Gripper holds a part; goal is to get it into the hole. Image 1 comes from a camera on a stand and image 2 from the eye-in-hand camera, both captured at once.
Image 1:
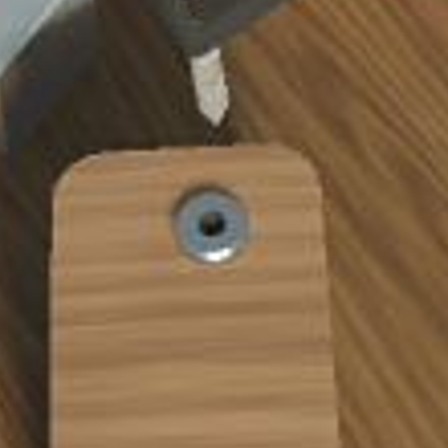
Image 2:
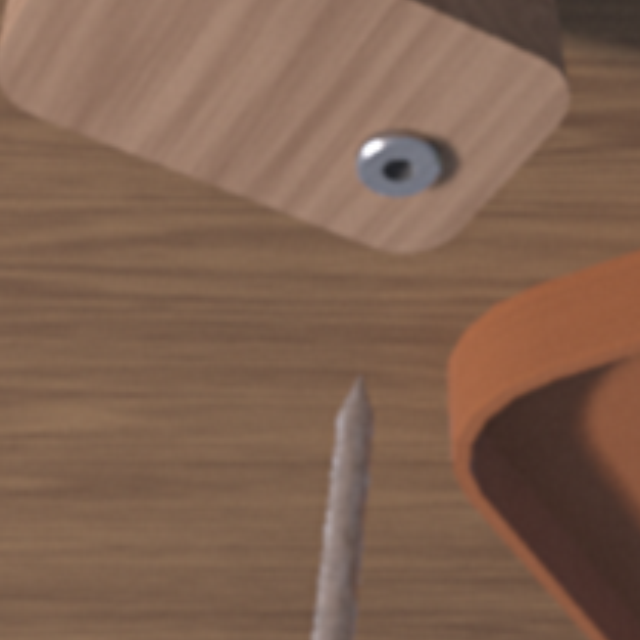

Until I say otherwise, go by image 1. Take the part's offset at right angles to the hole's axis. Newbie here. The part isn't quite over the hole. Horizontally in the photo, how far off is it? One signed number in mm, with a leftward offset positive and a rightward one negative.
-1.3 mm
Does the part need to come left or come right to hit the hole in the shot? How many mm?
Left, 1.3 mm
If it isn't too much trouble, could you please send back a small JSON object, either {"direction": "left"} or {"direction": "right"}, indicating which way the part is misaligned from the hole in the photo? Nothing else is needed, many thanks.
{"direction": "right"}
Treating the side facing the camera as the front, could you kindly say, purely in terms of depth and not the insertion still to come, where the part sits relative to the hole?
In front of it
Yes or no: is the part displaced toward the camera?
Yes
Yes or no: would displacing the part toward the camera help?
No
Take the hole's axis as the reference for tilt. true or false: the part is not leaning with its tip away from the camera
false
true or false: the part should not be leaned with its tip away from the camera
true
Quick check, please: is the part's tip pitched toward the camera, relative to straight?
No
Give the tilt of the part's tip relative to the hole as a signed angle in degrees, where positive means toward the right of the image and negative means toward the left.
+2.8°
